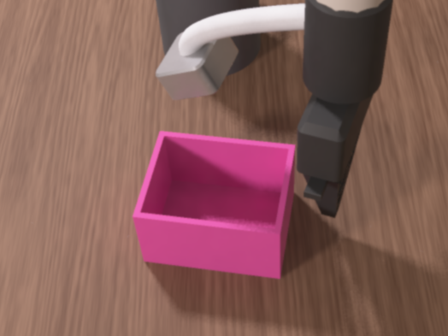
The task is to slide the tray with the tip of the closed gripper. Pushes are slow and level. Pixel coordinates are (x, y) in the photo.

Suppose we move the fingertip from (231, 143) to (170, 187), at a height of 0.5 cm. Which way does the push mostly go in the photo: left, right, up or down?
left

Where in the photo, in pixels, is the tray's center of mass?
(219, 207)

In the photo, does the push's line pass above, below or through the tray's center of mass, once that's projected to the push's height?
Above it

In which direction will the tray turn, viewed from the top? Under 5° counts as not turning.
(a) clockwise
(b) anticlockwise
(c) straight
b
